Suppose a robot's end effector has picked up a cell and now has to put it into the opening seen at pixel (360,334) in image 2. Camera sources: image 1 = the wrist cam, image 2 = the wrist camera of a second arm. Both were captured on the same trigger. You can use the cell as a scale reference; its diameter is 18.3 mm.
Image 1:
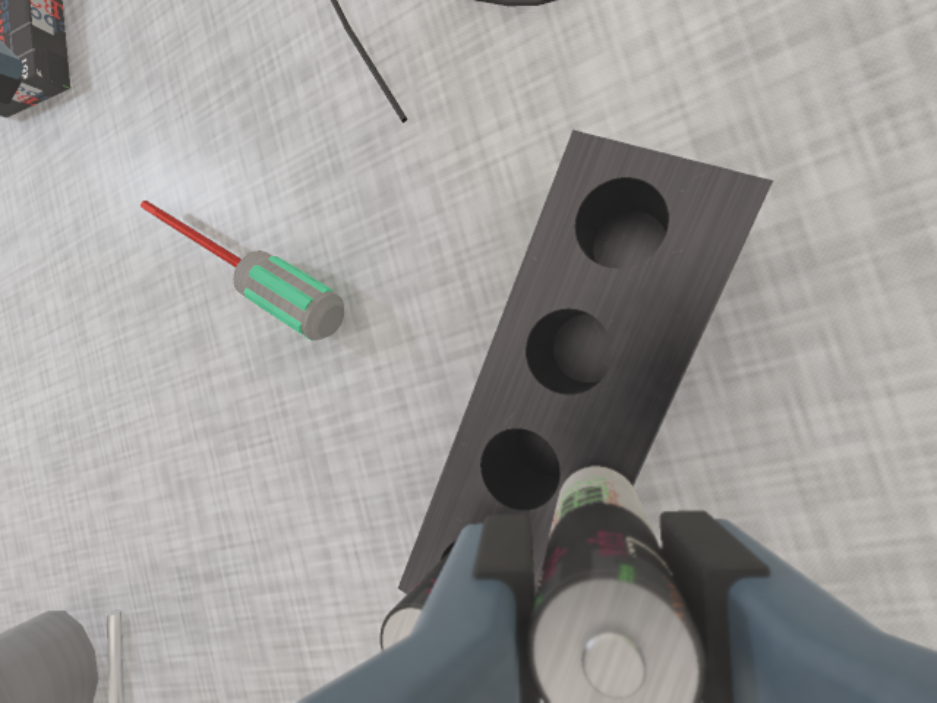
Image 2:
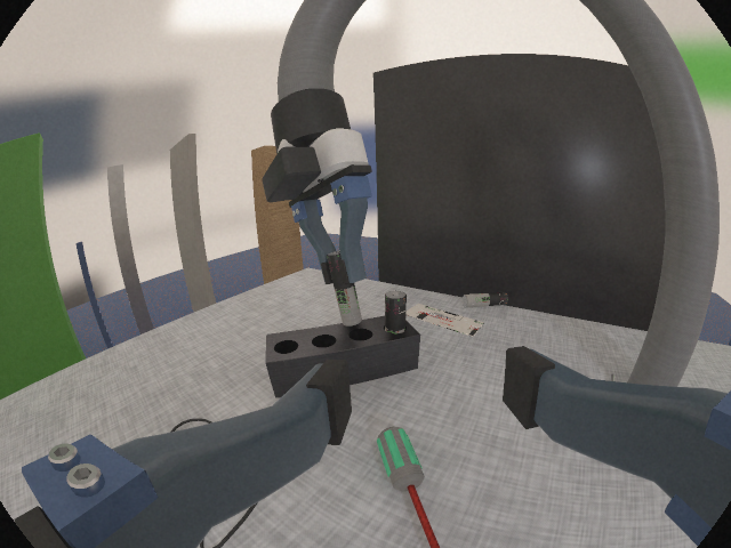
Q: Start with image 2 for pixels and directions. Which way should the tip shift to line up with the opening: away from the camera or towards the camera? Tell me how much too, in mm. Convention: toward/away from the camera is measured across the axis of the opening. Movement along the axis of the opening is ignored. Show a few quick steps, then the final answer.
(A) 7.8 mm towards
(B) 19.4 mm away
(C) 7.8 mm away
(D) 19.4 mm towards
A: Image 2: tip at (352, 321), opening at (360, 334)
Image 1: tip at (598, 506), opening at (519, 469)
Let g be the gap along the axis, d the offset away from image 2's camera, and s the offset to the right in image 2
s ≈ -6.8 mm
In image 2 it looks 12.0 mm out along the axis: 0.85 g + 0.52 d + 0.01 s = 12.0
In image 1 it looks 18.2 mm across the axis (down is positive): 0.99 d + 0.15 s = 18.2
Solving: g = 2.3 mm, d = 19.4 mm
=> D
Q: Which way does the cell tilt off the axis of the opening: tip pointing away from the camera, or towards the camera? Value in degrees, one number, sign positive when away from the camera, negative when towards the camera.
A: -4
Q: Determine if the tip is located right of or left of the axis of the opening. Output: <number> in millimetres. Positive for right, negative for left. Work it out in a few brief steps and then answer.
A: Tip at (352, 321), opening at (360, 334)
Gap along the axis ≈ 2.4 mm
Pushed straight in, it lands at (352, 323)
Its miss has a component of 7.6 px left
Scale that way ≈ 1.13 px/mm
Offset = 7.6 / 1.13 = 6.7 mm
=> -6.7
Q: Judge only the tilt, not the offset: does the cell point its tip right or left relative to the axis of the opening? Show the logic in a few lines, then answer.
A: Tip at (352, 321)
50 mm back along its center line: (340, 269)
If it were straight, that would be at (349, 269)
The difference has a component of 9.0 px left
At about 1.17 px/mm, that's 9.0 / 1.17 = 7.7 mm
Its tail end leans asin(7.7 / 50) = 9° that way, so its tip points right
=> right
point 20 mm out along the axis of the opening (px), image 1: (493, 492)
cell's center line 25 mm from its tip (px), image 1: (601, 540)
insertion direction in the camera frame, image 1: [0.37, -0.03, 0.93]
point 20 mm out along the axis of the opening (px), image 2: (359, 313)
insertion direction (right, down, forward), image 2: [0.03, 0.95, 0.32]
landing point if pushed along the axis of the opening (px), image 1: (599, 502)
